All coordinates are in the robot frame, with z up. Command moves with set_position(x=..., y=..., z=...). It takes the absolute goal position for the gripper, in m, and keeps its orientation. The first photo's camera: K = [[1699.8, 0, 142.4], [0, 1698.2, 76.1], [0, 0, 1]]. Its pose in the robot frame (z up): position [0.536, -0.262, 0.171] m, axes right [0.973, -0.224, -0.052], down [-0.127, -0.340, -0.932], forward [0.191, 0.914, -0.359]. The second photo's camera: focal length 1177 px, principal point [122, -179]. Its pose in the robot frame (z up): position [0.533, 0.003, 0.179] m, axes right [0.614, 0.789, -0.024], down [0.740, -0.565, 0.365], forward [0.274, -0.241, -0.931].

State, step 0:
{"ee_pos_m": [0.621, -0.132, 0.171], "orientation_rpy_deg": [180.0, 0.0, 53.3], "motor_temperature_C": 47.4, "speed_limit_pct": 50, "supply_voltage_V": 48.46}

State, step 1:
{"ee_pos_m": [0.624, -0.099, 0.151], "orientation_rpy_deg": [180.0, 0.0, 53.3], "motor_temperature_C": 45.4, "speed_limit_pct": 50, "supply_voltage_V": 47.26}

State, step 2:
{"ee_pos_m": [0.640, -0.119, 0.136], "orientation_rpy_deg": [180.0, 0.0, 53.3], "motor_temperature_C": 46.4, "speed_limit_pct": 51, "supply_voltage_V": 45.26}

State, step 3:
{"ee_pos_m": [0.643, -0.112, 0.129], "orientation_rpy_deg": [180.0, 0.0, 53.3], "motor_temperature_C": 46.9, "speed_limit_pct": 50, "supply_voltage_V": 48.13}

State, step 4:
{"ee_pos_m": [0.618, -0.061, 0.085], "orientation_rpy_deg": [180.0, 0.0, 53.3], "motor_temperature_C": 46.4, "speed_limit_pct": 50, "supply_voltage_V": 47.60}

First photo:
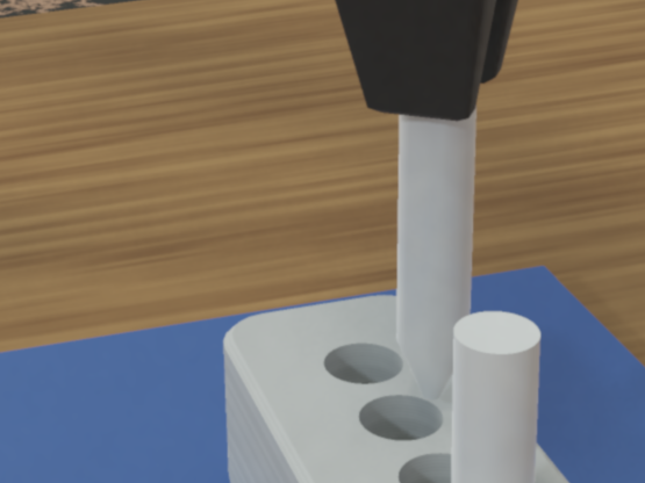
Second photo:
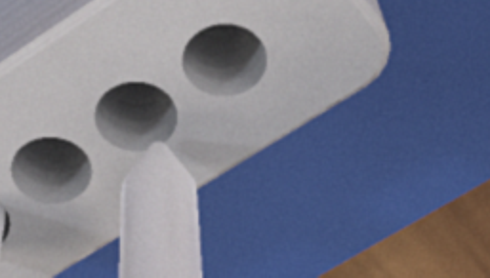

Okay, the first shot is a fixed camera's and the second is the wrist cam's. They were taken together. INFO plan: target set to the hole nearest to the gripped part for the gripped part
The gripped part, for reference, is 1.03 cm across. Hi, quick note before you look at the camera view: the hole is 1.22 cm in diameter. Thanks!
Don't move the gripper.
set_position(x=0.618, y=-0.061, z=0.085)
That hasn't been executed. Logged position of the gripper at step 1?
[0.624, -0.099, 0.151]
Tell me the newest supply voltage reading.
47.60 V
